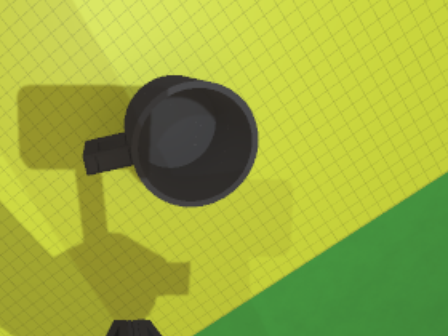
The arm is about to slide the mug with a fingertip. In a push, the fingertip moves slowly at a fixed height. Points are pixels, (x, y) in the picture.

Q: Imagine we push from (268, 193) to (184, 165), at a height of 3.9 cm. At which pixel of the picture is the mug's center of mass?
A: (170, 135)

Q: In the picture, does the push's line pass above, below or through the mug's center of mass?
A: Below it

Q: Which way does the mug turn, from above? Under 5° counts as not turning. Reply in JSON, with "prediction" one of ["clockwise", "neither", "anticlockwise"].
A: {"prediction": "clockwise"}
